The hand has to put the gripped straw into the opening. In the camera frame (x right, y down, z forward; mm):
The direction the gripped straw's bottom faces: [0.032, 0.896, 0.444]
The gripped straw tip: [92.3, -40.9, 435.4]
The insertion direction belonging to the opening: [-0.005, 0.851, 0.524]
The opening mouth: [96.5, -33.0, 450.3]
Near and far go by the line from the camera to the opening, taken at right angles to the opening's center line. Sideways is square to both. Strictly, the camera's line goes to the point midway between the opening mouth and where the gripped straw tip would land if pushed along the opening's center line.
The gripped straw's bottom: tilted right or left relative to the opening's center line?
right
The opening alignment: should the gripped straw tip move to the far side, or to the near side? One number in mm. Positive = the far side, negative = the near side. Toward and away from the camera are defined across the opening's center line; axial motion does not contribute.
+9.2
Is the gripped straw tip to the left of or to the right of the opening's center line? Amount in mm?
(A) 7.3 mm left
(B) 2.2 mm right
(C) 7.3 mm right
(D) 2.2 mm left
D
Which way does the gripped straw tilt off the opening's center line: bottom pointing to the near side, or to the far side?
near side
